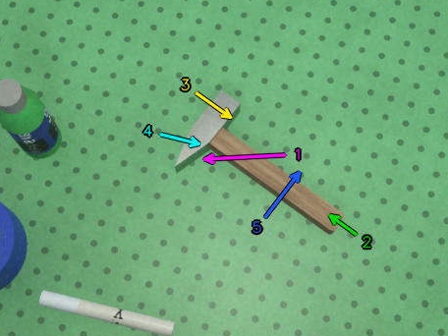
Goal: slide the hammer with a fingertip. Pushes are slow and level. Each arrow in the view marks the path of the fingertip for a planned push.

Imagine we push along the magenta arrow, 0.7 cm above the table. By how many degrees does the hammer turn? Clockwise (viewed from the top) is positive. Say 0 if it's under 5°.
56
